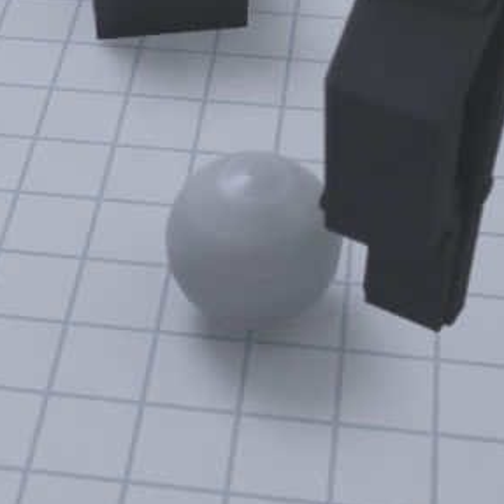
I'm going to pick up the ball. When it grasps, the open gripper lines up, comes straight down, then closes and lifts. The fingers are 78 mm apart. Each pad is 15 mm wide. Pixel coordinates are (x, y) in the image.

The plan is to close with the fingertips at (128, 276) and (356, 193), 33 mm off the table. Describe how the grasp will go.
It's held firmly, and lifts cleanly.
